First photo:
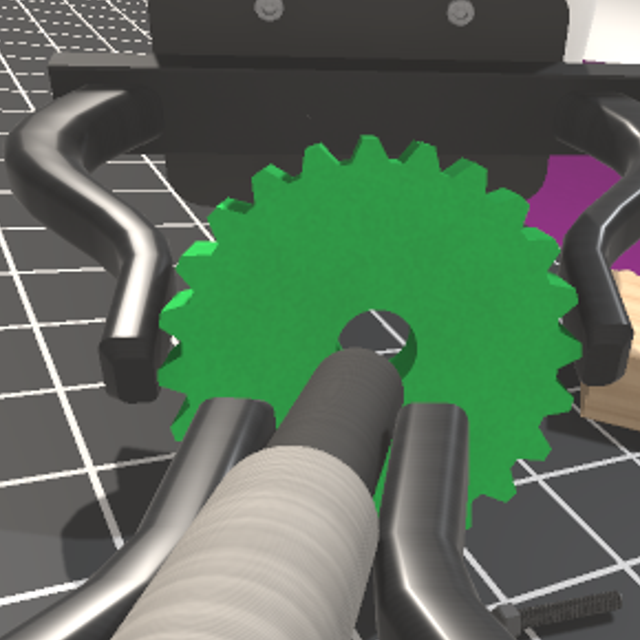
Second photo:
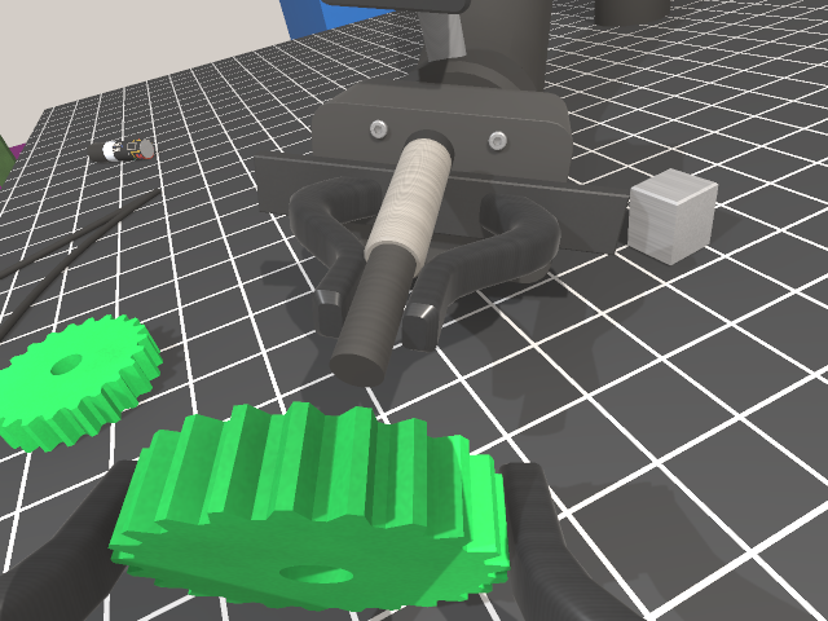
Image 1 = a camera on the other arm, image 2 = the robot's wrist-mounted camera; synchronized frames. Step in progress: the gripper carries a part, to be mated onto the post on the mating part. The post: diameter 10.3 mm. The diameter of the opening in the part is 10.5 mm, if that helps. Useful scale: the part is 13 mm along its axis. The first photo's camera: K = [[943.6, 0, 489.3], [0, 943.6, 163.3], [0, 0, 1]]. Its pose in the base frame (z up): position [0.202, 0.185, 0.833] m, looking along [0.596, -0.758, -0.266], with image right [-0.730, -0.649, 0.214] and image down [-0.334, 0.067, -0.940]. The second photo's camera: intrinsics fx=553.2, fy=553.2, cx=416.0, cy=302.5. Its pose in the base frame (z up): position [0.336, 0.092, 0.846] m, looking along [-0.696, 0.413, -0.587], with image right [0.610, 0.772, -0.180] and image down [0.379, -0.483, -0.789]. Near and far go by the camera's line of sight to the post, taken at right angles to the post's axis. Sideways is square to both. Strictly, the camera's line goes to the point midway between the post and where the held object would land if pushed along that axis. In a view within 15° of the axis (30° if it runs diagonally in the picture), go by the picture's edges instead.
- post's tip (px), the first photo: (356, 394)
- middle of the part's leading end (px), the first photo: (376, 349)
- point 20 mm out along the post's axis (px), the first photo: (382, 339)
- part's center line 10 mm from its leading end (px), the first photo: (373, 331)
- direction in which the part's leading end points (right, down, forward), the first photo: [0.16, 0.05, -0.99]
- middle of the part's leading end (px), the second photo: (326, 487)
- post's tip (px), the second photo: (356, 371)
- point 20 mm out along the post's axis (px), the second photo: (322, 474)
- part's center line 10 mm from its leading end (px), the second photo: (318, 554)
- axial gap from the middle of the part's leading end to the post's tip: 21.1 mm
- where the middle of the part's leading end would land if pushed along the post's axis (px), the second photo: (362, 377)
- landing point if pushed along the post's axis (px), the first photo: (348, 408)
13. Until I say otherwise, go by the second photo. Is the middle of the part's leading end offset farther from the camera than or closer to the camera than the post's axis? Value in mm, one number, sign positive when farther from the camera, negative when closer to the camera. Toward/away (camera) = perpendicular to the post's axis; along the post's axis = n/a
1.4
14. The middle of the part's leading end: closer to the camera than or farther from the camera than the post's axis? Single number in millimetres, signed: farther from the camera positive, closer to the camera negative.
1.4
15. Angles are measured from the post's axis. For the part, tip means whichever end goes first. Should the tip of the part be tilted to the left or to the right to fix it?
The tip should be tilted to the right.
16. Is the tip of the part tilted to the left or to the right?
The tip is tilted to the left.
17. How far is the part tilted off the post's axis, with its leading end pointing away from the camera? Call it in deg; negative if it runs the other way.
0
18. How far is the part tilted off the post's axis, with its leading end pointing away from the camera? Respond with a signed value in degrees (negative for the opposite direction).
0
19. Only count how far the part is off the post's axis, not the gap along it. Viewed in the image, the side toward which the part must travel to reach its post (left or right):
Left
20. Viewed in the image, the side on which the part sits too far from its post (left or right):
Right
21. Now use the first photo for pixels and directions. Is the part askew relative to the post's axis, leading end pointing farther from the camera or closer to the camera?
closer
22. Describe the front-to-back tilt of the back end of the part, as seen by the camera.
Leaning away from the camera
